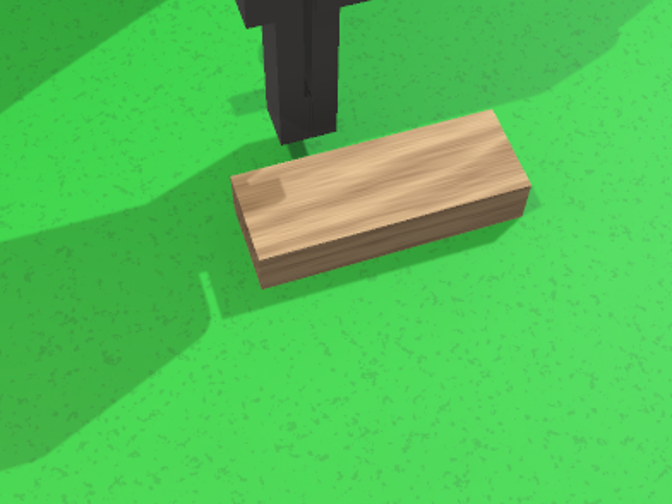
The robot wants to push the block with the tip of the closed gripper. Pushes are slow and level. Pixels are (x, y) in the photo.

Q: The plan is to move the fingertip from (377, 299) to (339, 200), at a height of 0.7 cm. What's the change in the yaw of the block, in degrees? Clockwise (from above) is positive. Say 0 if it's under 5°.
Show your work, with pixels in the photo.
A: In the photo, it goes mostly up.
The center of mass is at (379, 197). Projected to the push's height, it's at (379, 202).
The push's line passes left of the center of mass.
Pushing up, left of the center of mass, turns it clockwise.
Answer: 20
